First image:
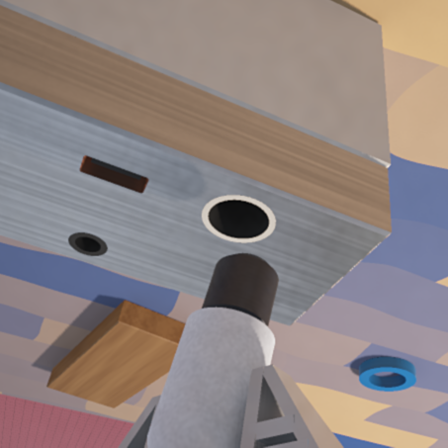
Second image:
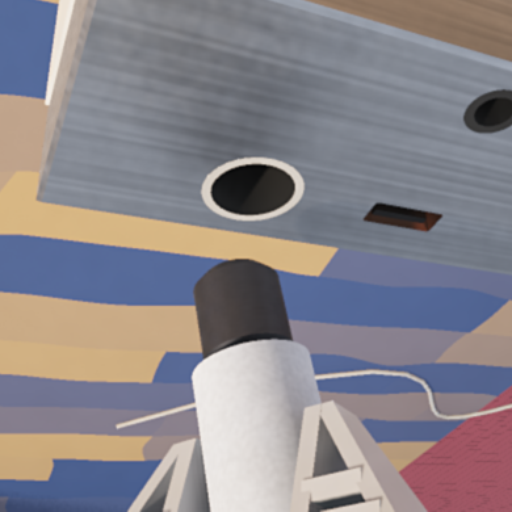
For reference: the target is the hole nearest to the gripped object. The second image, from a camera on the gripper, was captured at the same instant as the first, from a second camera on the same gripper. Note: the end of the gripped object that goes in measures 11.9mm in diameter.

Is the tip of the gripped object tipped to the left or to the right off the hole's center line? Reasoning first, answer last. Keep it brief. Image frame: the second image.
Tip at (234, 274)
30 mm back along its center line: (275, 493)
If it were straight, that would be at (246, 496)
The difference has a component of 28.8 px to the right
At about 8.64 px/mm, that's 28.8 / 8.64 = 3.3 mm
Its tail end leans asin(3.3 / 30) = 6° that way, so its tip points to the left
=> Left

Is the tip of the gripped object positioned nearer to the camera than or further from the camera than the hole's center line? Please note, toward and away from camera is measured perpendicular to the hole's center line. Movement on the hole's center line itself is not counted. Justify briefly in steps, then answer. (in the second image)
The second image: tip at (234, 274), hole at (253, 190)
The first image: tip at (248, 267), hole at (238, 219)
Let g be the gap along the axis, d the offset away from the second image's camera, and s the offset to the right in the second image
s ≈ -3.5 mm
In the second image it looks 11.5 mm out along the axis: 0.79 g + 0.61 d + 0.01 s = 11.5
In the first image it looks 8.3 mm out along the axis: 0.78 g - 0.62 d + 0.06 s = 8.3
Solving: g = 12.8 mm, d = 2.4 mm
=> Further

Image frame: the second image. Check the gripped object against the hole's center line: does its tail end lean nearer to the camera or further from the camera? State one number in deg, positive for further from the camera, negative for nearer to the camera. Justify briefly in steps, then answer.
If it were straight, the gripped object would be seen about 59° from end-on
It's seen about 60° from end-on
Its tail end leans 60 - 59 = 1° further from the camera, so its tip points nearer to the camera
=> 1

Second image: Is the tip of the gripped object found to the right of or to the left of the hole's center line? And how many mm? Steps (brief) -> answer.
Tip at (234, 274), hole at (253, 190)
Gap along the axis ≈ 12.8 mm
Pushed straight in, it lands at (230, 201)
Its miss has a component of 23.7 px to the left
Scale that way ≈ 6.78 px/mm
Offset = 23.7 / 6.78 = 3.5 mm
=> Left, 3.5 mm
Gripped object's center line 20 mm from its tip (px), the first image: (221, 365)
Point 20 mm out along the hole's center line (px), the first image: (224, 305)
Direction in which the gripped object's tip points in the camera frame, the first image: [0.20, -0.73, 0.66]
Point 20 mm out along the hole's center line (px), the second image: (262, 310)
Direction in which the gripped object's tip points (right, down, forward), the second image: [-0.23, -0.80, 0.56]
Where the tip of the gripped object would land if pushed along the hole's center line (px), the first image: (256, 214)

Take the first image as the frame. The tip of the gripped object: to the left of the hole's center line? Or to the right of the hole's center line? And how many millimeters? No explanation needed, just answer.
Right, 3.3 mm

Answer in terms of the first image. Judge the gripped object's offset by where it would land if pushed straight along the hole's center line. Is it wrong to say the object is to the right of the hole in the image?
No
